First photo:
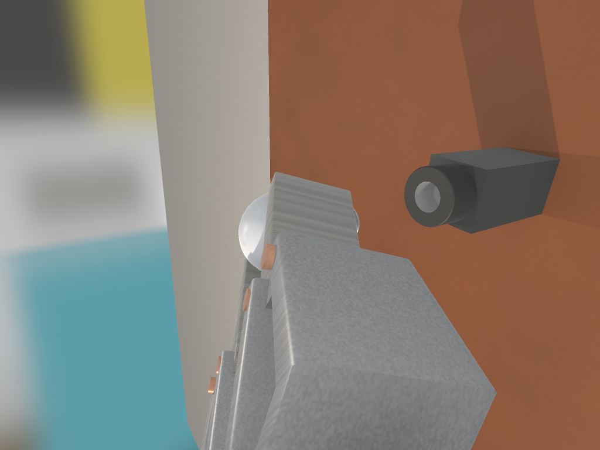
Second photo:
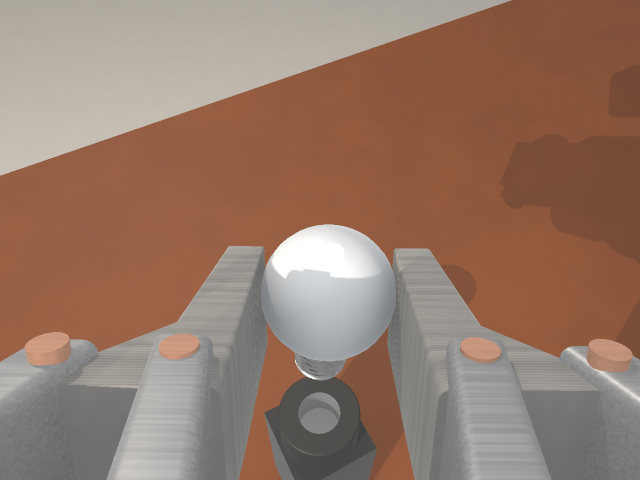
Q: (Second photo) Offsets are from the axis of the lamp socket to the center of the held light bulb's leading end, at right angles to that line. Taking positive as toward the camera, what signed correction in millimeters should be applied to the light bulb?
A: -4.3 mm
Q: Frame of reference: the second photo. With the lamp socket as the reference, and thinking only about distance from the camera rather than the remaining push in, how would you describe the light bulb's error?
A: Closer to the camera than the target
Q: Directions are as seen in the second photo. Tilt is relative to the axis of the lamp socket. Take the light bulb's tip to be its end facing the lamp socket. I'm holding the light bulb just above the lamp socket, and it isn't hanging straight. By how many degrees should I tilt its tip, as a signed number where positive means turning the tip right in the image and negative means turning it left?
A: 3°
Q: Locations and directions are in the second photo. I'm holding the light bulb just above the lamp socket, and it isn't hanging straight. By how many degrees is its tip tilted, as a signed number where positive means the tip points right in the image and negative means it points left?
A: -3°
